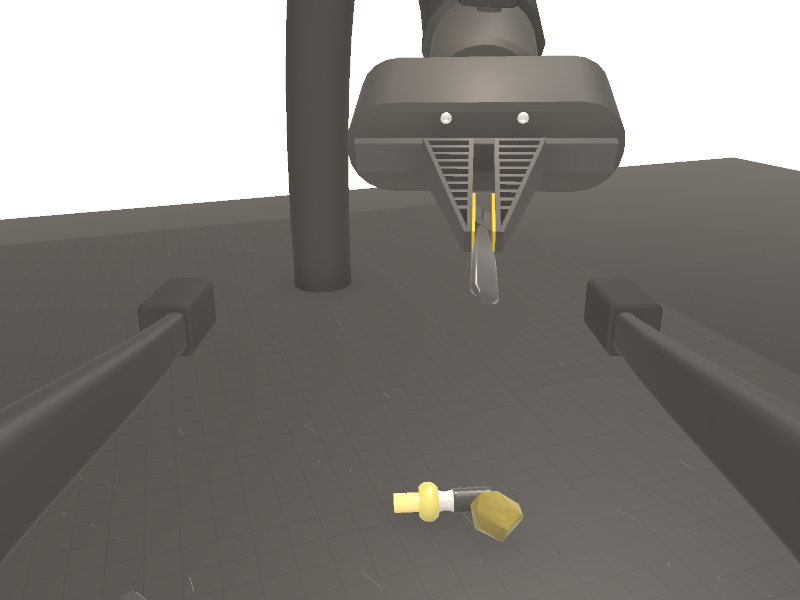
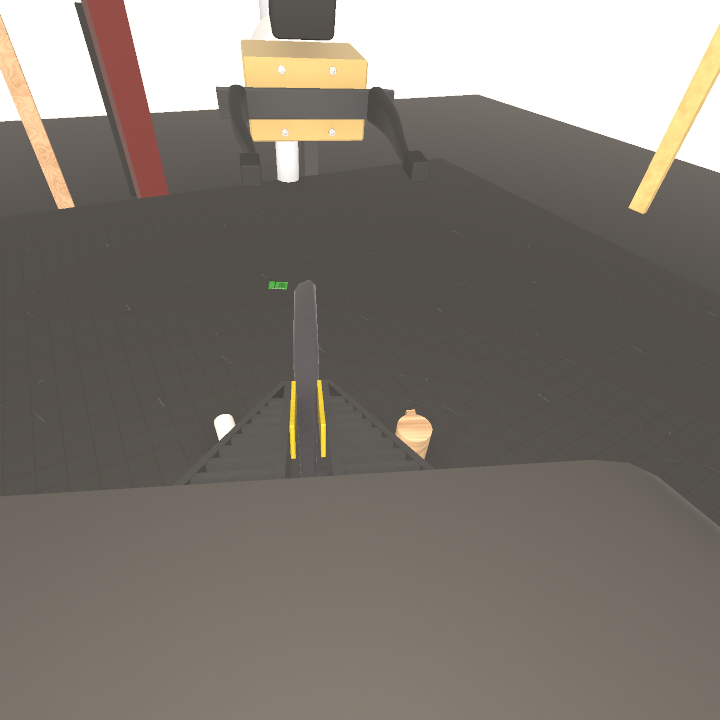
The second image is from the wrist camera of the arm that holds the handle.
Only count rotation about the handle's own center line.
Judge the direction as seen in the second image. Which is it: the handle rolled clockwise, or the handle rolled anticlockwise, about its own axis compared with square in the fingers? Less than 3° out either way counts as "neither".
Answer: Anticlockwise

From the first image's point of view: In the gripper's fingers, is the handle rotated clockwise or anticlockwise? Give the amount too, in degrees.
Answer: Clockwise, 29°
